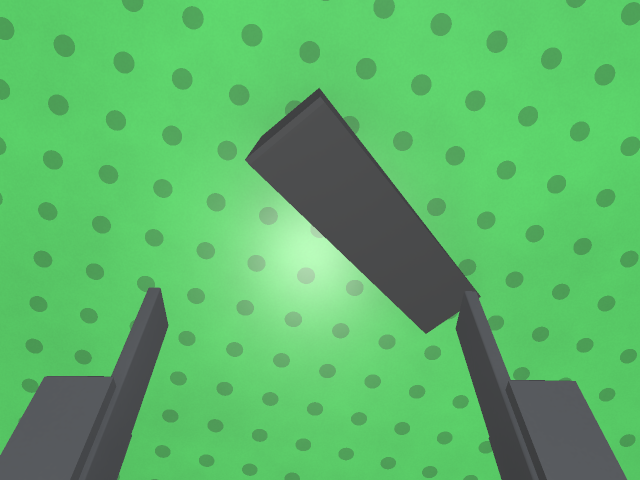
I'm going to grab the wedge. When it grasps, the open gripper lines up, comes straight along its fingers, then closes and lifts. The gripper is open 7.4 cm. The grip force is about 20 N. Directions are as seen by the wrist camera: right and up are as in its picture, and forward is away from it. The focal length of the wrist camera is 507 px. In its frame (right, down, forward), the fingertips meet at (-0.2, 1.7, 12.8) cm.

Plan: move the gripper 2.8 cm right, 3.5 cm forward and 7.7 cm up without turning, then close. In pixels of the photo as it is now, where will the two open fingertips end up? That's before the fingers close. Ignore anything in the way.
(285, 51) and (515, 55)

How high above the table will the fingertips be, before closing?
2.6 cm

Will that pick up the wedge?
No.

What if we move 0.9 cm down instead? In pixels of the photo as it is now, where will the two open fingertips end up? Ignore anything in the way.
(167, 341) and (460, 344)

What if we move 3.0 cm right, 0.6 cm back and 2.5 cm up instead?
(283, 205) and (590, 209)

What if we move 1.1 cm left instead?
(122, 305) and (415, 308)

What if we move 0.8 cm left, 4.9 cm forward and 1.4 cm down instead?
(184, 328) and (396, 330)

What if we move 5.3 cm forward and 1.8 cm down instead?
(210, 338) and (418, 340)

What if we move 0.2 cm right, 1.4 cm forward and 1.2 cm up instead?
(186, 256) and (451, 260)

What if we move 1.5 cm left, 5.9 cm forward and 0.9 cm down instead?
(172, 308) and (373, 310)

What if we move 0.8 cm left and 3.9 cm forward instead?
(176, 290) and (400, 292)
